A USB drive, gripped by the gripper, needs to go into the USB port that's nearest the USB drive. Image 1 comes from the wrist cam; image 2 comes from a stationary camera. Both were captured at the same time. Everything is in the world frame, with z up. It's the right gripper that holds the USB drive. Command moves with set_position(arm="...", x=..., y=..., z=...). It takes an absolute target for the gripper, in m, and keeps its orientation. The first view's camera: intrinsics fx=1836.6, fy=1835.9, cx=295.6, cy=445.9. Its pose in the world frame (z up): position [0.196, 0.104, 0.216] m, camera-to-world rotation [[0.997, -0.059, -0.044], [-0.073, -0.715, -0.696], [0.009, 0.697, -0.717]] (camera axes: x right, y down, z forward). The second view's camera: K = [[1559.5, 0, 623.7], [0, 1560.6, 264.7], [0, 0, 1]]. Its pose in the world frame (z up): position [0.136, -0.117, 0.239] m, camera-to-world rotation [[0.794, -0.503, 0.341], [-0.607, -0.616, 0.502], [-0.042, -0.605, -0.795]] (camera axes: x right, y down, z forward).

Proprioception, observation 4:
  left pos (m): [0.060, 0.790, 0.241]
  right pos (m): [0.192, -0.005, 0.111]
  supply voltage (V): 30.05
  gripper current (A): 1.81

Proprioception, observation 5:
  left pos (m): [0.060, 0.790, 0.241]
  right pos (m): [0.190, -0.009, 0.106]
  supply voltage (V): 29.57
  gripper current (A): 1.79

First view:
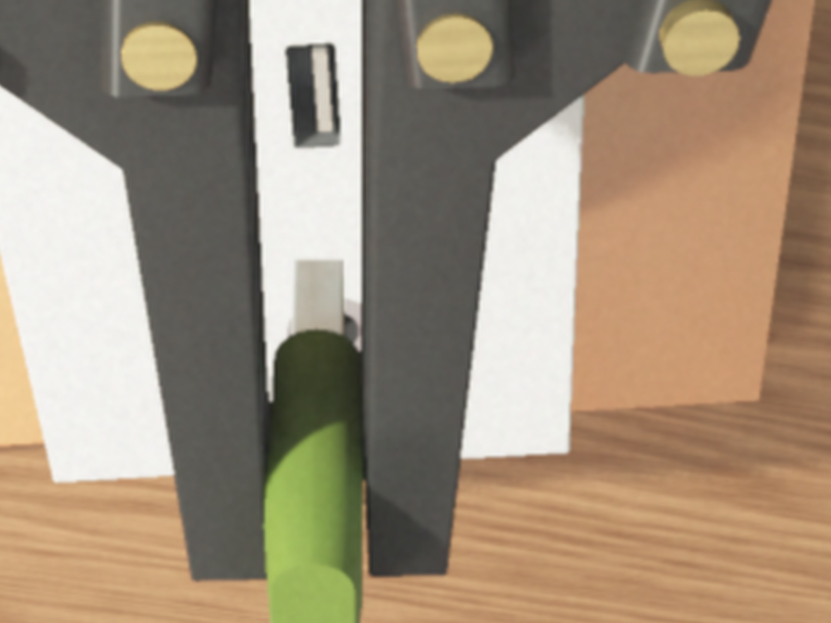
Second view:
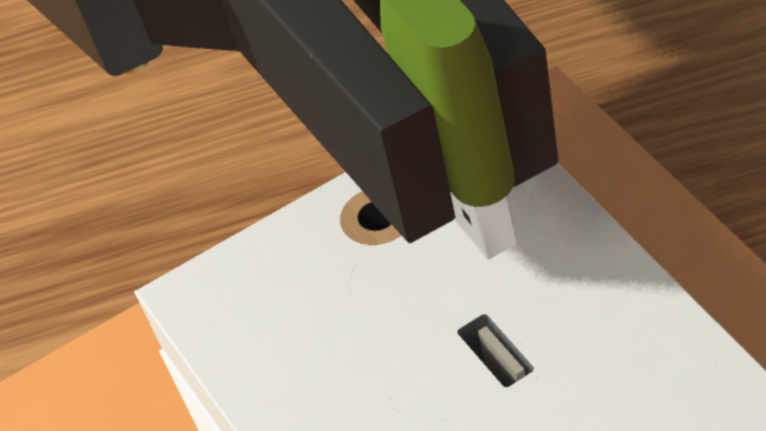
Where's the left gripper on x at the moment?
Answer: 0.060
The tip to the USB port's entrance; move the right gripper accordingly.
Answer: set_position(arm="right", x=0.190, y=-0.007, z=0.075)
